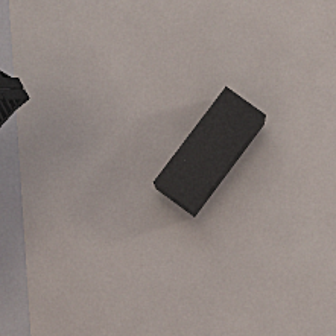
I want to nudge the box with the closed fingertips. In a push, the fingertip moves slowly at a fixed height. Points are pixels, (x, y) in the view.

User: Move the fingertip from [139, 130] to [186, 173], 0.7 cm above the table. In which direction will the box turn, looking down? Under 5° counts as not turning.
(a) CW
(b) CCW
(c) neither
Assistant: b
